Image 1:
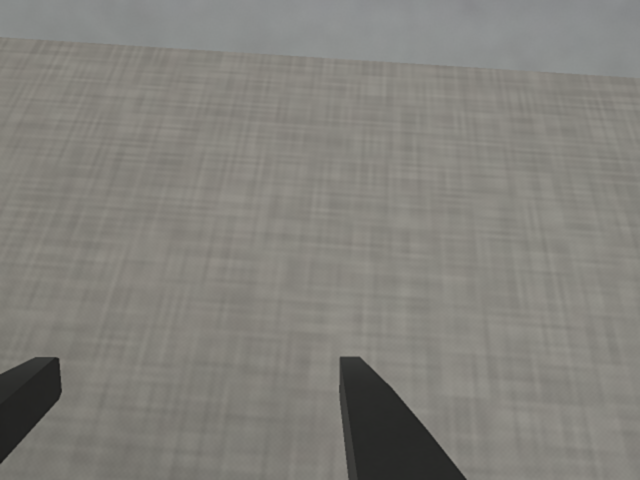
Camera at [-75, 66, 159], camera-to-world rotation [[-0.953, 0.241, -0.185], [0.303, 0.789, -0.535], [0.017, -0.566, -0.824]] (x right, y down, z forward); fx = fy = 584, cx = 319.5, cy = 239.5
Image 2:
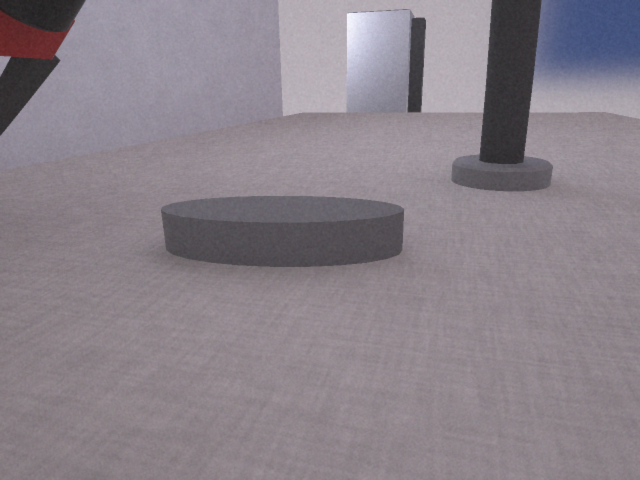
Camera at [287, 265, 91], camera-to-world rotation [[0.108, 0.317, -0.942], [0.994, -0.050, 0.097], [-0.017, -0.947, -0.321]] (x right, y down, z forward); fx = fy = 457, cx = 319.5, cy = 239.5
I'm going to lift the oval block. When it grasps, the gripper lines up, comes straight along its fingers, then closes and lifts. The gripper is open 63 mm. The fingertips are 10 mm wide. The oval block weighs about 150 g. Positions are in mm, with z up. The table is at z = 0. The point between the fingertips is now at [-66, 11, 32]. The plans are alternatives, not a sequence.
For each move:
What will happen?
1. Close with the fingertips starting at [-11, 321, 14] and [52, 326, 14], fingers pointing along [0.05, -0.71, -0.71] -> A finger hits the oval block on the way in.
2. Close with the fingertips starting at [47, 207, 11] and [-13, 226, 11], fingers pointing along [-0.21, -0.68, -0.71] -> It's held firmly, and lifts cleanly.
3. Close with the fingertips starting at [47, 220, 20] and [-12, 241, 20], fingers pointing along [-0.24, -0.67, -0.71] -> It's held firmly, and lifts cleanly.
